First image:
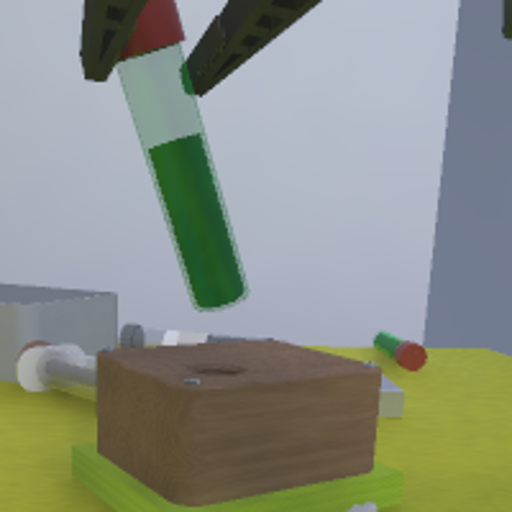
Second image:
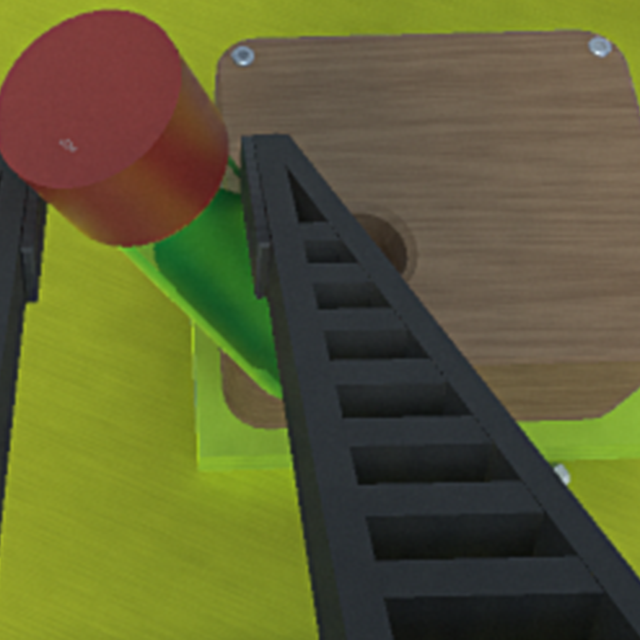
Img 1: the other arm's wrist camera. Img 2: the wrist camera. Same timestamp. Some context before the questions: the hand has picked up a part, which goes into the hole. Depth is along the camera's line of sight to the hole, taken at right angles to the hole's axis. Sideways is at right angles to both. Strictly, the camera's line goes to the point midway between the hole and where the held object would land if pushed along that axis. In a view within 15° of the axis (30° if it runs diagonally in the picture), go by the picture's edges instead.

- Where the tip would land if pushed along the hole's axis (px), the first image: [218, 391]
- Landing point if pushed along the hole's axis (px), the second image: [284, 401]

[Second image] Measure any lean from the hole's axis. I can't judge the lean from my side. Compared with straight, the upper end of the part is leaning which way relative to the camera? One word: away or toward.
toward

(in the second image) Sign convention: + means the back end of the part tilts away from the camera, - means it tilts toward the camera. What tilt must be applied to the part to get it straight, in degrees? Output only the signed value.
+9

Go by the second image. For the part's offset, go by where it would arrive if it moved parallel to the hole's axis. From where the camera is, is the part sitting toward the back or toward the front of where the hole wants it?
front

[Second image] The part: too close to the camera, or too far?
Too close
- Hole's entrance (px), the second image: [362, 249]
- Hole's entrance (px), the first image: [216, 369]
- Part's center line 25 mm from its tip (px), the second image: [251, 292]
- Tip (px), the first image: [222, 301]
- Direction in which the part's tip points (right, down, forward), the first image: [0.28, 0.86, 0.43]
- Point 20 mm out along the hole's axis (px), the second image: [382, 198]
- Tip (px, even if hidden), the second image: [301, 351]

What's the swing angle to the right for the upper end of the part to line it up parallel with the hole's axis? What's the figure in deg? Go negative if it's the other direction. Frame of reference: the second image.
+20

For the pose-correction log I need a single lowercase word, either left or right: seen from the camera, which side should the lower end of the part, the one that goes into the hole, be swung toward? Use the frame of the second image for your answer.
left
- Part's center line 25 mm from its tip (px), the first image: [195, 212]
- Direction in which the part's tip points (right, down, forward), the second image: [0.37, 0.43, 0.83]
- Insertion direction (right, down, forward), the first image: [-0.04, 0.97, 0.26]
